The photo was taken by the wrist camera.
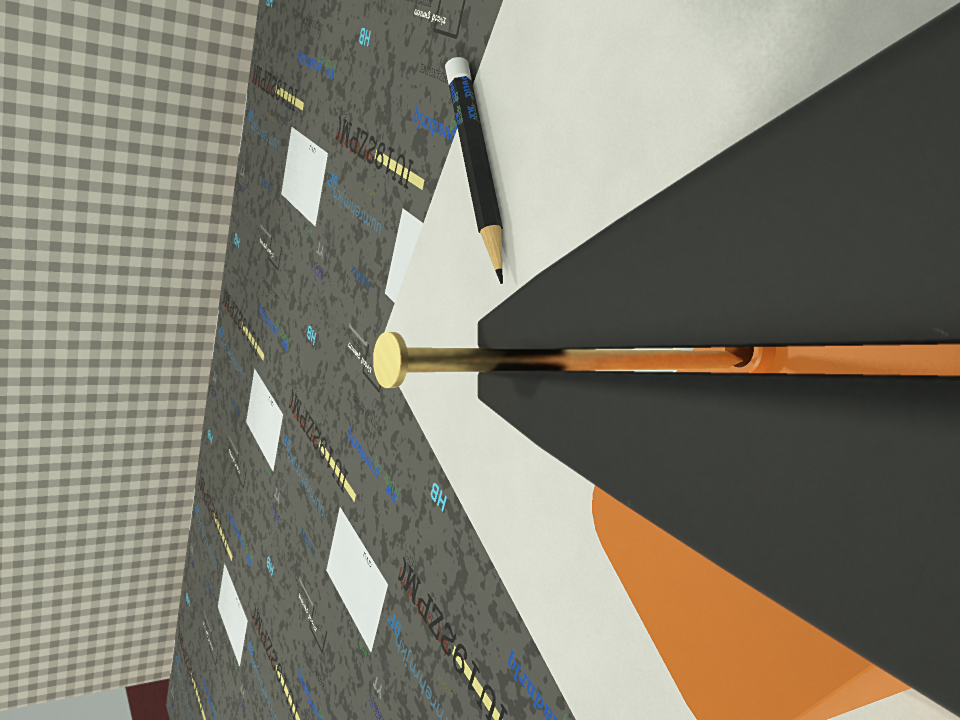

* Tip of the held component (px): (741, 360)
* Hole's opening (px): (739, 349)
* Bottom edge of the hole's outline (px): (739, 367)
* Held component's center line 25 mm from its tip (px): (629, 360)
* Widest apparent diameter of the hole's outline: 36 px
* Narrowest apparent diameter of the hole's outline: 29 px
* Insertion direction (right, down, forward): [0.84, 0.00, 0.54]
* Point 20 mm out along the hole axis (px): (647, 348)
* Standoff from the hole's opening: 1.1 mm
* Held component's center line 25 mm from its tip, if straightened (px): (623, 359)
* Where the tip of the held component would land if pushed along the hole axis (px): (746, 360)
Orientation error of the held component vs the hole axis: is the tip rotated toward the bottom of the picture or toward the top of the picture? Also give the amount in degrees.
0°
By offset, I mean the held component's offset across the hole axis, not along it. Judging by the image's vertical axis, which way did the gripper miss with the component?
Down
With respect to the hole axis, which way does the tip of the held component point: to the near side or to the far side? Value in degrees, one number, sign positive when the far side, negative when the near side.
3
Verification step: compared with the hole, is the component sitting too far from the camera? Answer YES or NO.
NO
